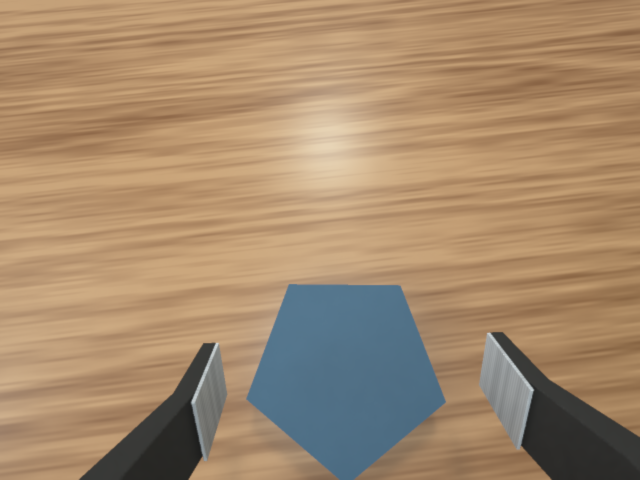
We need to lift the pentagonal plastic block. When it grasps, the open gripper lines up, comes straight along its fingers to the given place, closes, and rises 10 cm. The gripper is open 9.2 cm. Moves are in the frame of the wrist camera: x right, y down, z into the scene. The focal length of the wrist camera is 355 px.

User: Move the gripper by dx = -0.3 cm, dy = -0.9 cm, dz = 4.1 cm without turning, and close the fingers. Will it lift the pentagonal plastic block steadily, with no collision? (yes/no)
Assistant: yes

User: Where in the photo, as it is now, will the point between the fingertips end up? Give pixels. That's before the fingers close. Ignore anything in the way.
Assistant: (338, 315)

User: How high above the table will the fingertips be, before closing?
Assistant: 1.3 cm

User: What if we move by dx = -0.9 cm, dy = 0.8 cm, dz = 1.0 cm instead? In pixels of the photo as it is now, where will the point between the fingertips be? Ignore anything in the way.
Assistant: (327, 375)

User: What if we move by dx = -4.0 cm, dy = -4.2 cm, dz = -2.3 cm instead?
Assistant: (222, 246)

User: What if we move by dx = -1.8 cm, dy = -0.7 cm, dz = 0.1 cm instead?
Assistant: (301, 344)

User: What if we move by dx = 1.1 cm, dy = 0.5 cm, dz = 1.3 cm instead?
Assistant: (377, 364)

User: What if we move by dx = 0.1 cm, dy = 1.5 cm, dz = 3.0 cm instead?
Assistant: (347, 375)

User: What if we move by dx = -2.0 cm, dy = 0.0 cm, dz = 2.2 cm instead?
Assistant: (300, 345)

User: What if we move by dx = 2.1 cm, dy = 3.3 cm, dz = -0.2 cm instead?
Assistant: (414, 461)

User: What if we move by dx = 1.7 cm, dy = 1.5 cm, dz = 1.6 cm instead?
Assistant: (390, 387)
